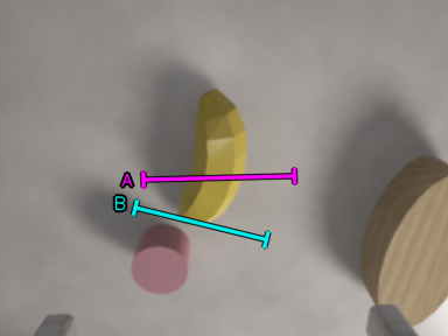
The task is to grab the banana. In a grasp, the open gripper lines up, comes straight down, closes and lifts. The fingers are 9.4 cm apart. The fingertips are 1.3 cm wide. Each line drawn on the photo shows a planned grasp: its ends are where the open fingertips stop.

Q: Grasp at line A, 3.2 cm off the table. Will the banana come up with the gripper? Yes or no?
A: No
